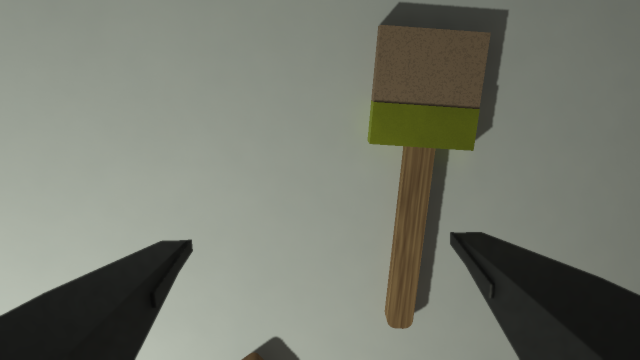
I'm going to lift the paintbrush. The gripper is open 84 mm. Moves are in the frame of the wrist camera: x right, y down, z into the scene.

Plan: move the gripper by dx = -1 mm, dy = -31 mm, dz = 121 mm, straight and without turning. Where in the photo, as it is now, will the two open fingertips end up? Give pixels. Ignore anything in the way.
(247, 163) and (390, 159)

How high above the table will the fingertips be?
33 mm

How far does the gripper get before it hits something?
All the way

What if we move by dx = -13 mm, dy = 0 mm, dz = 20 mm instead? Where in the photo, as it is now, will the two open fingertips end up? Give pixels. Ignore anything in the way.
(173, 237) and (400, 231)

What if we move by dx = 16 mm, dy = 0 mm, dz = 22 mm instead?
(251, 236) and (476, 230)
